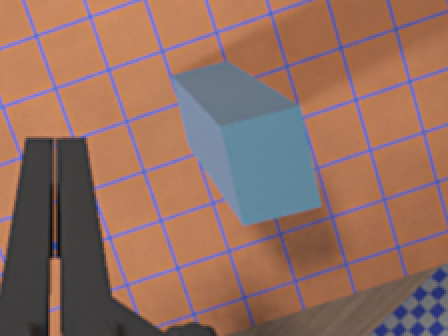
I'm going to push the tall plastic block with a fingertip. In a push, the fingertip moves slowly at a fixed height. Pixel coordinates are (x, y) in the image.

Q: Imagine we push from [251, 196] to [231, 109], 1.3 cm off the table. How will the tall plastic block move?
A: It slides, and turns counterclockwise by about 20° (seen from above).

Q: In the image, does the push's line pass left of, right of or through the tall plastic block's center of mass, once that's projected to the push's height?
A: Right of it

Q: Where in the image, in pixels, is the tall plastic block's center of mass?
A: [234, 130]

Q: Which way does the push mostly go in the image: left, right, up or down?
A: up
